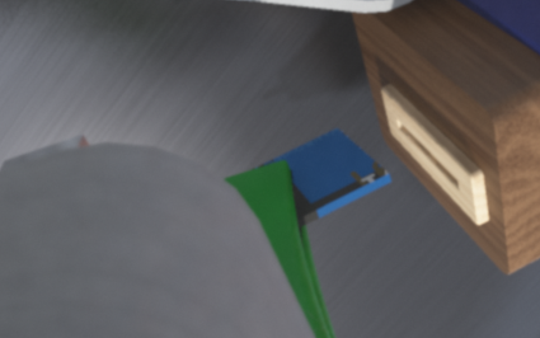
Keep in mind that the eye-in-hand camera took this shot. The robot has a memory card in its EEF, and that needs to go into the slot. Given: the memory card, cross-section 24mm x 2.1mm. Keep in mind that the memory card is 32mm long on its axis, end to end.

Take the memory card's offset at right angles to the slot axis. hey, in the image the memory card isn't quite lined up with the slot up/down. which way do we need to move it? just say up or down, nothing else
down

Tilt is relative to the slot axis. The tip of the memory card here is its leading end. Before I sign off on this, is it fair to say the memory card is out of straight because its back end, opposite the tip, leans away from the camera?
No

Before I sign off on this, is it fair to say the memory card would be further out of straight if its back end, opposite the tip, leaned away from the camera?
No
